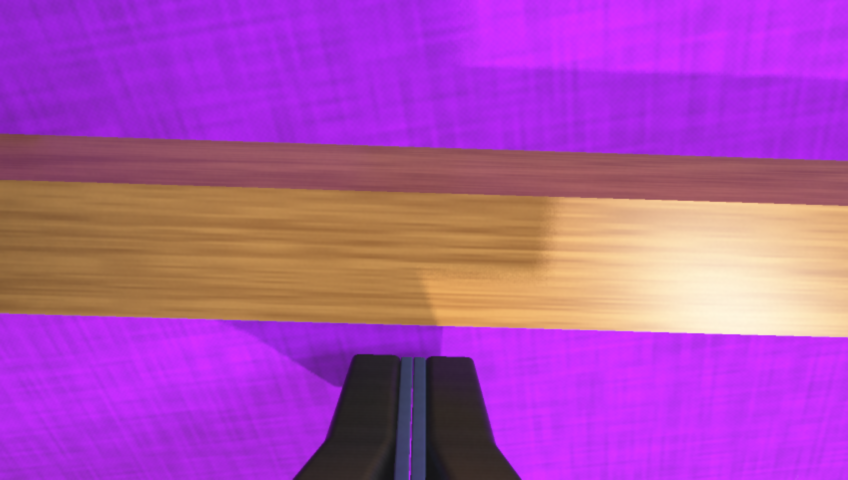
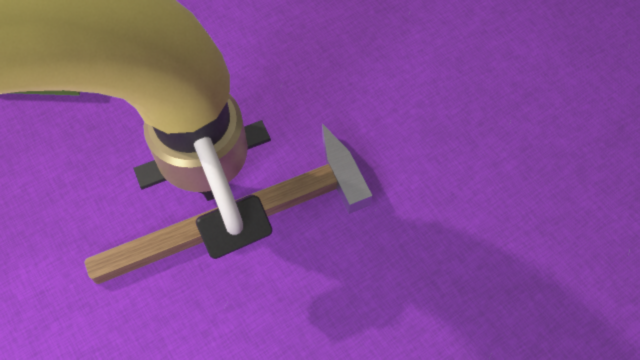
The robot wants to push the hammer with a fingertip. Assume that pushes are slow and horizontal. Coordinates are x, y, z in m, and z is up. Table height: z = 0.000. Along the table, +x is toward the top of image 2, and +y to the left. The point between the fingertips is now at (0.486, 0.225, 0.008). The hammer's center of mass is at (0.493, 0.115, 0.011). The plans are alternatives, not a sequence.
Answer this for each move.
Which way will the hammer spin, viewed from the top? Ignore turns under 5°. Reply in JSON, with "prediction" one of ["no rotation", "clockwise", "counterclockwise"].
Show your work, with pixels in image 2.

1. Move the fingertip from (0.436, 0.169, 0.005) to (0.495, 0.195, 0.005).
Center of mass: (325, 180)
Path: (269, 237) to (245, 181)
Looking along the push, its line passes 0.072 m left of the center of mass.
Pushing on the left turns it clockwise.
Answer: {"prediction": "clockwise"}

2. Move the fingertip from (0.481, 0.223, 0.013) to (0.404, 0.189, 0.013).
Center of mass: (325, 180)
Path: (215, 191) to (246, 266)
Looking along the push, its line passes 0.103 m right of the center of mass.
Pushing on the right turns it counterclockwise.
Answer: {"prediction": "counterclockwise"}

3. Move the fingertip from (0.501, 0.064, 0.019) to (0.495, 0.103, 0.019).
Center of mass: (325, 180)
Path: (378, 170) to (337, 175)
Looking along the push, its line passes 0.001 m right of the center of mass.
That leaves almost no lever to turn it.
Answer: {"prediction": "no rotation"}
